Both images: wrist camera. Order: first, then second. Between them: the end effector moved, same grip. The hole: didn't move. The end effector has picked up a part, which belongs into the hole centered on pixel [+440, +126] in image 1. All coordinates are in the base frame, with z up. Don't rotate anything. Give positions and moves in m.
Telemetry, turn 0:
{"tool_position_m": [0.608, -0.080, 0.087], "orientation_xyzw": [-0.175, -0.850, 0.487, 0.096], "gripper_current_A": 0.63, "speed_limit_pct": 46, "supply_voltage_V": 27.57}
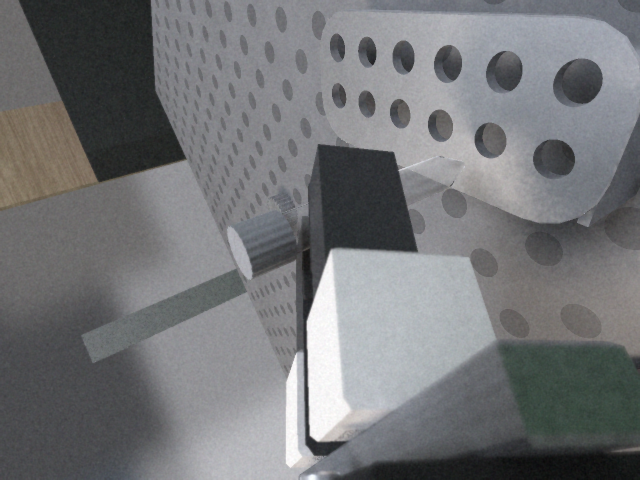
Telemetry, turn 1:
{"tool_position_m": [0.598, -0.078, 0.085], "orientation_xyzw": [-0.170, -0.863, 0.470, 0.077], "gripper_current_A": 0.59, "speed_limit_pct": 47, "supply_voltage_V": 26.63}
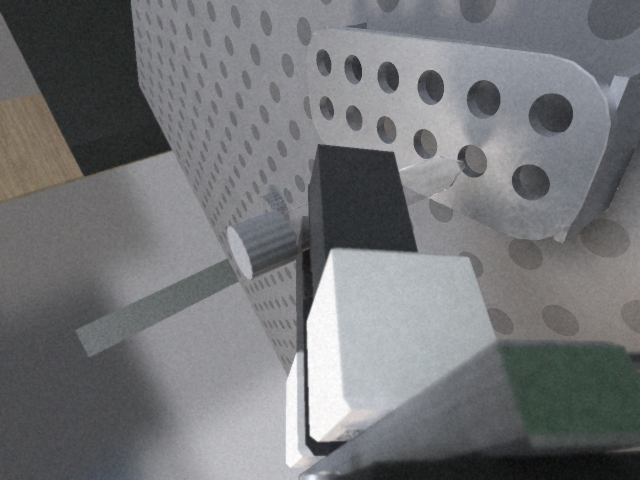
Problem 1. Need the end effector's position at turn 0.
[0.608, -0.080, 0.087]
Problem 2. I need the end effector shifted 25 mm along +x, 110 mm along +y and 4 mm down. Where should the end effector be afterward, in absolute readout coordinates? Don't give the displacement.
[0.623, 0.032, 0.081]
